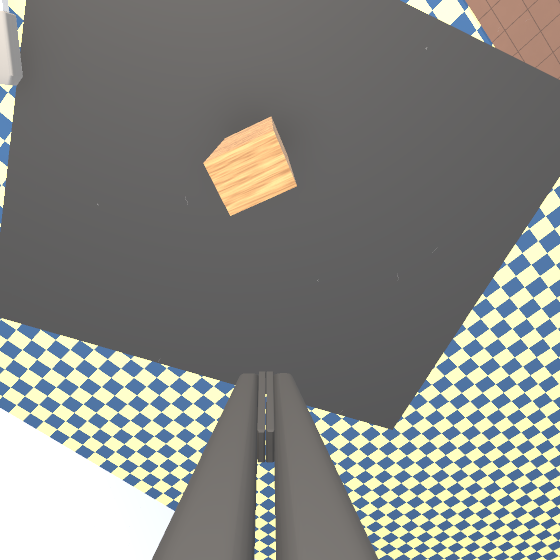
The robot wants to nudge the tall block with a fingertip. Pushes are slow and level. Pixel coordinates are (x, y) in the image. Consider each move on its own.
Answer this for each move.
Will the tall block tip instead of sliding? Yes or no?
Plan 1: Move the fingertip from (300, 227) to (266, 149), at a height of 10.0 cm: Yes
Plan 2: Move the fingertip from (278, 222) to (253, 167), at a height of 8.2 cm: Yes
